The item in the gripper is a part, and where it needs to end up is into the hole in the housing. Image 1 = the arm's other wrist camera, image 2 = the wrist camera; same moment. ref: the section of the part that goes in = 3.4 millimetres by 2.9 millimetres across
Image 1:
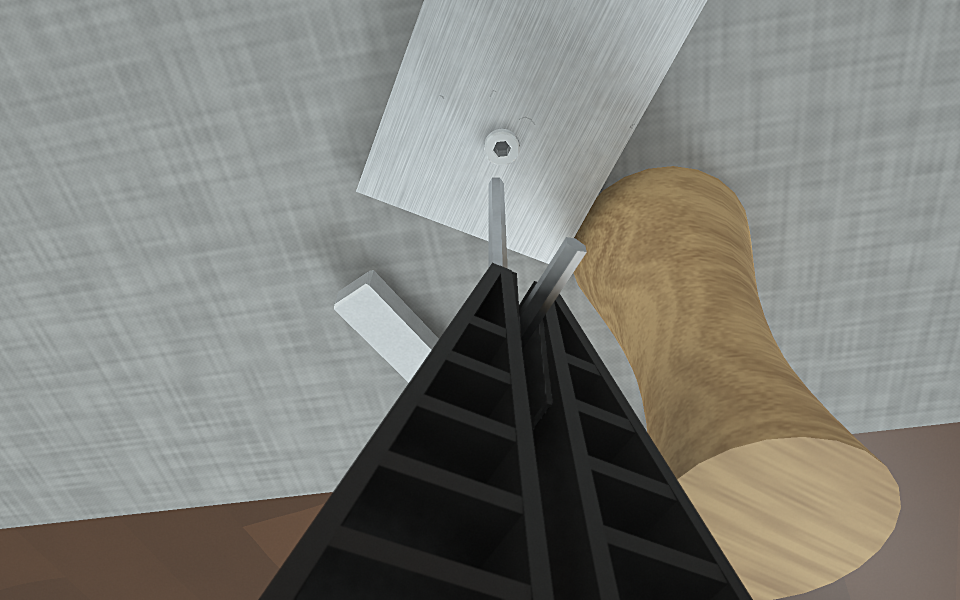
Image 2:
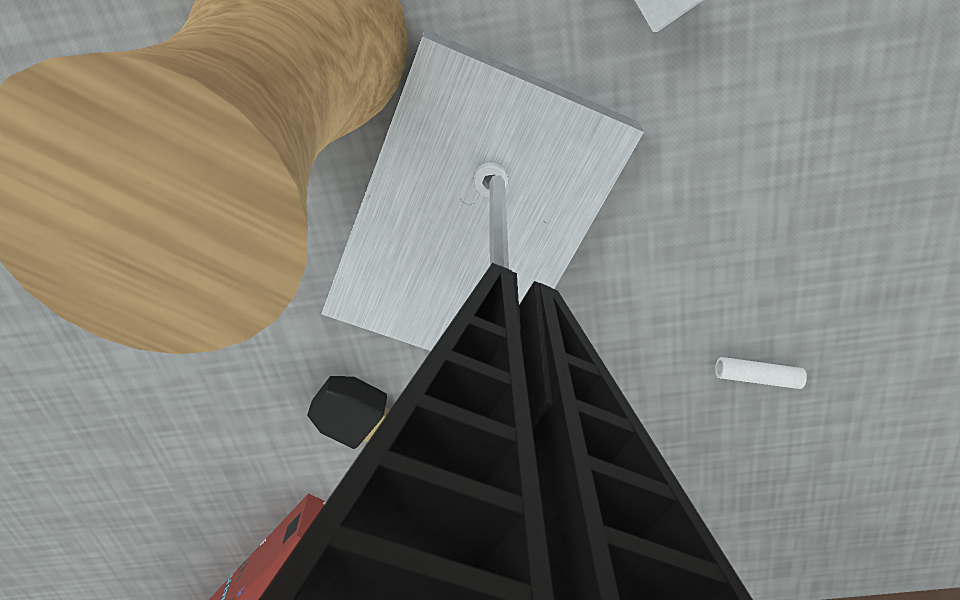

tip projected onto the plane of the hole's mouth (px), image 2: [496, 165]
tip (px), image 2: [497, 181]
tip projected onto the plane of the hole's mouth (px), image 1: [495, 167]
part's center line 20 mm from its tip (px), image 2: [498, 224]
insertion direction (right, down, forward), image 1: [0.01, -0.55, 0.83]
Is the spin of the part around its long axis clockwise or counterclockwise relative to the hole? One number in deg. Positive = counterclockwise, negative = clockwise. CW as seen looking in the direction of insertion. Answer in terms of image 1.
-3
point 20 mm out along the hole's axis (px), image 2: [490, 222]
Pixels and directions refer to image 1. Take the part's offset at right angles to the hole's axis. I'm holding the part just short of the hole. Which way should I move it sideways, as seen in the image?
Right.
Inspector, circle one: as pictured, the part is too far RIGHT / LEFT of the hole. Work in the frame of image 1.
Left
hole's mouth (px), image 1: [502, 149]
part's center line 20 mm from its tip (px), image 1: [497, 226]
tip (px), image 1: [496, 183]
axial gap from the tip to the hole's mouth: 9 mm
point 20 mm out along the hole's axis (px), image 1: [503, 187]
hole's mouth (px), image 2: [490, 182]
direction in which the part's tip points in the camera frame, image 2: [0.01, -0.55, 0.83]
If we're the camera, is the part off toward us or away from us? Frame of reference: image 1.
away from us
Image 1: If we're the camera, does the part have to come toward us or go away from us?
toward us
